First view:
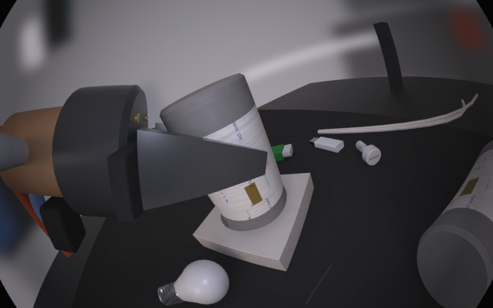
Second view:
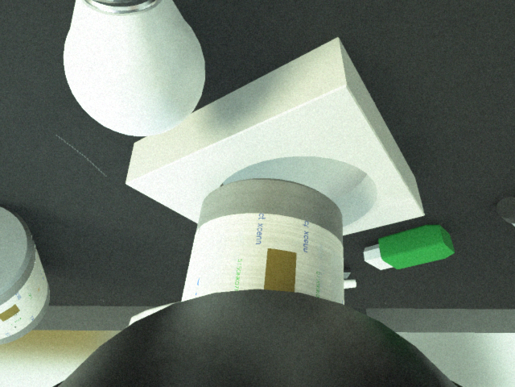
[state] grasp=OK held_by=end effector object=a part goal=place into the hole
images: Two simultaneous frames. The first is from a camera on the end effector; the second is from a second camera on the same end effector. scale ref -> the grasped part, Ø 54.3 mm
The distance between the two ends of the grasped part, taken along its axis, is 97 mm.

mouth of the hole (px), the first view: (252, 202)
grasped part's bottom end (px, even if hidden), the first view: (254, 203)
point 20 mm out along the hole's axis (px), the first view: (243, 185)
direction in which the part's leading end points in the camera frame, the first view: [0.35, 0.81, 0.47]
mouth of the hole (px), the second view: (294, 203)
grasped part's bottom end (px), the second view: (271, 214)
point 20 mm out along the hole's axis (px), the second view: (297, 251)
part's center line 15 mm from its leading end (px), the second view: (268, 249)
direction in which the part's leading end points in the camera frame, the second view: [0.10, -0.85, 0.52]
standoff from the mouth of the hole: 4.7 mm
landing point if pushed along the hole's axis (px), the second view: (271, 203)
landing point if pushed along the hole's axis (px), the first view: (256, 207)
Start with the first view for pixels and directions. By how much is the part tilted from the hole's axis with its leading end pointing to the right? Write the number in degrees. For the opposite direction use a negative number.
-1
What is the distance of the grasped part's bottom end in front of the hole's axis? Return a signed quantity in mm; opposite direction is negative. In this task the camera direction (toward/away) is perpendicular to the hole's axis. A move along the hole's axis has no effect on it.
9.3
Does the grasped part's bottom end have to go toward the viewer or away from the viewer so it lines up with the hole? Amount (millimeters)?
9.3 mm away
